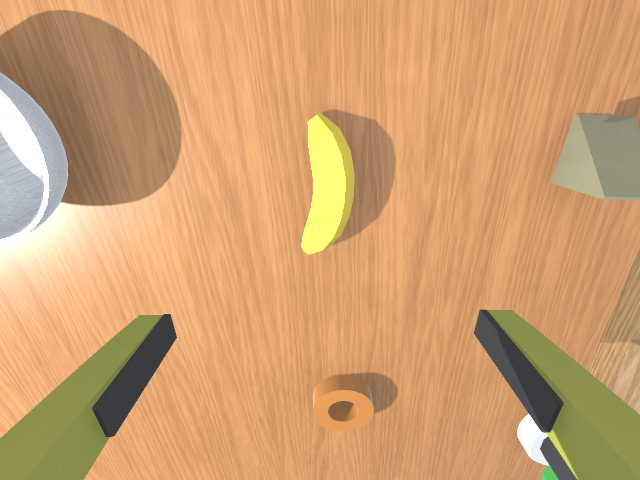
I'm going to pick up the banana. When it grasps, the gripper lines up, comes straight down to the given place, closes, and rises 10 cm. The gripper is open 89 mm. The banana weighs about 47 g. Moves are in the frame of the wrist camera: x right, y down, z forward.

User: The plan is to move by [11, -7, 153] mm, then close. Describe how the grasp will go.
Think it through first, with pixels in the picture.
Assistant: Open fingertips: [280, 262] and [389, 260]
Their height above the table: 14 mm
Way in: clear.
Between the pads: nothing. They close 4 mm to the side of it.
Answer: The fingers miss it, and close on air.

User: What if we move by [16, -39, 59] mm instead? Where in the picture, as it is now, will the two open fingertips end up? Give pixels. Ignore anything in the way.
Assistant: [265, 211] and [444, 208]

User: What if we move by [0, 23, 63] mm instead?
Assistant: [236, 334] and [409, 331]

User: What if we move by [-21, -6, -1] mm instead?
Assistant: [102, 304] and [405, 300]

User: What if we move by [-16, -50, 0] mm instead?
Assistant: [119, 157] and [420, 151]
